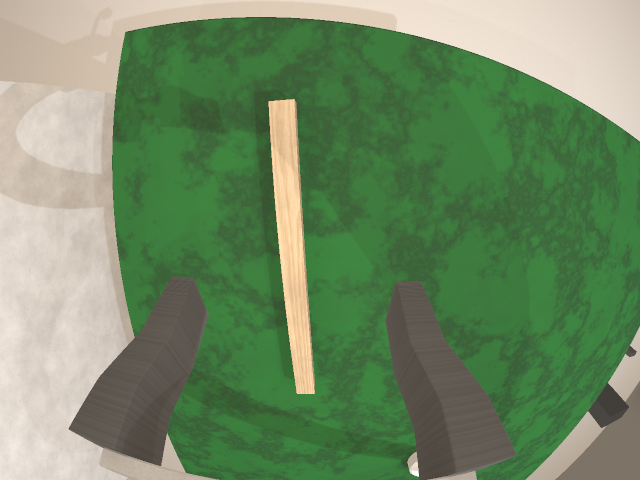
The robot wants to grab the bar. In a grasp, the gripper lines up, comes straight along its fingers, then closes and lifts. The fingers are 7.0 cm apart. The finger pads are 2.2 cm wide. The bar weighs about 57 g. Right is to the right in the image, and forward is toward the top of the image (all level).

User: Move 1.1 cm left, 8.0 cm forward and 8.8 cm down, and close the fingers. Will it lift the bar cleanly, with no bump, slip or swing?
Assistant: No.

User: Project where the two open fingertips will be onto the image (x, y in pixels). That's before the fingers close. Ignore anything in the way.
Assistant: (229, 107) and (344, 104)

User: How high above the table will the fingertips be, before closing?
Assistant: 5.1 cm
